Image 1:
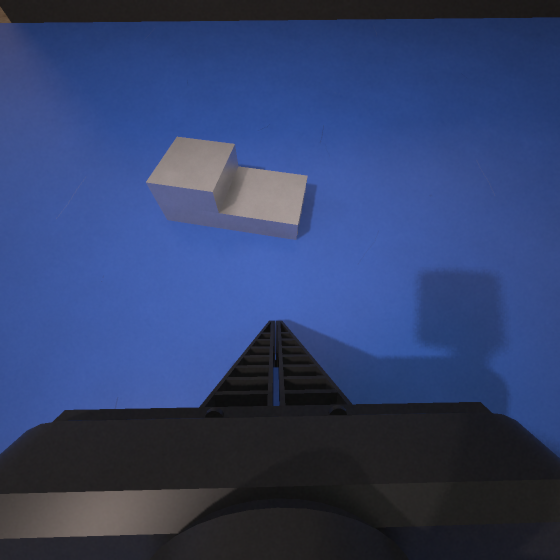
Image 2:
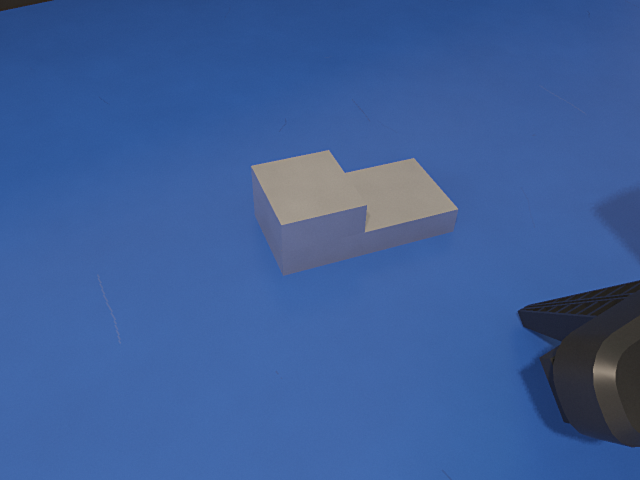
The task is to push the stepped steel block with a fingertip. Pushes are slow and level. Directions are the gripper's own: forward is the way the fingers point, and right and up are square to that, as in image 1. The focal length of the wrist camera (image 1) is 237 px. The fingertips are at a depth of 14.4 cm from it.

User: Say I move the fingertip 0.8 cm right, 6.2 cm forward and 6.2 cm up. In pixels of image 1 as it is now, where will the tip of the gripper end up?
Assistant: (284, 218)

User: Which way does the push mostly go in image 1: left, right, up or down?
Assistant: up

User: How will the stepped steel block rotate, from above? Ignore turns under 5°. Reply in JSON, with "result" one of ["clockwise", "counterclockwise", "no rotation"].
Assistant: {"result": "counterclockwise"}

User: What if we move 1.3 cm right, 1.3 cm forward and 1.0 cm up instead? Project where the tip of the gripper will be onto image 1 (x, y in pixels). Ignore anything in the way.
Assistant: (296, 302)
